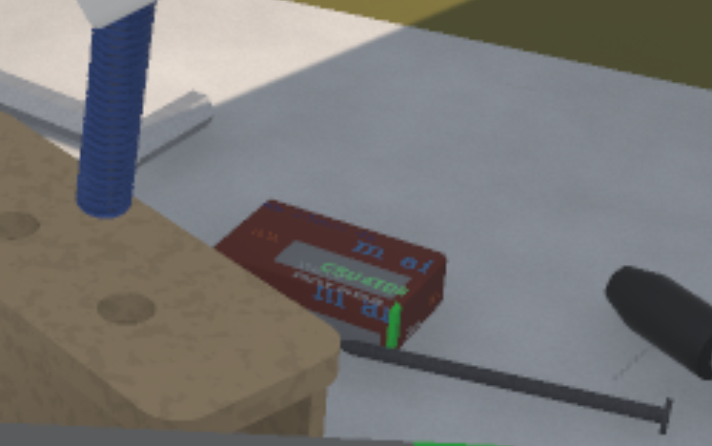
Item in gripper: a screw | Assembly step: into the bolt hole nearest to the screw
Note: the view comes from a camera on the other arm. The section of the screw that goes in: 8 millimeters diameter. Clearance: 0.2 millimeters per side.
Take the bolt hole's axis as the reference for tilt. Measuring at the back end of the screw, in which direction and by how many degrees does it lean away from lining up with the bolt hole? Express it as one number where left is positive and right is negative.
-5°
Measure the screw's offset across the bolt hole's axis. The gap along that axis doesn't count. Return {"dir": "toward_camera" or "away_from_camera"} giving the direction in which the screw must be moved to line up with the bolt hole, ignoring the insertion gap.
{"dir": "toward_camera"}
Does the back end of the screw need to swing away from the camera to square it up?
Yes
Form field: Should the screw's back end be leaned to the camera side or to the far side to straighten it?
The back end should be leaned 10° to the far side.
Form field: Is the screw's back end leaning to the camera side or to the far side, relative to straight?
The back end leans 10° to the camera side.
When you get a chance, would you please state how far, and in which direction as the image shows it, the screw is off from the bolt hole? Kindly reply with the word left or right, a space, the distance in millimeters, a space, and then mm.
left 3.3 mm
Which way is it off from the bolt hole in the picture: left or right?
Left
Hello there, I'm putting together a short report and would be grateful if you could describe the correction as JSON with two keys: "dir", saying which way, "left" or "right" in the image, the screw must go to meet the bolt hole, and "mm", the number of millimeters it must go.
{"dir": "right", "mm": 3.3}
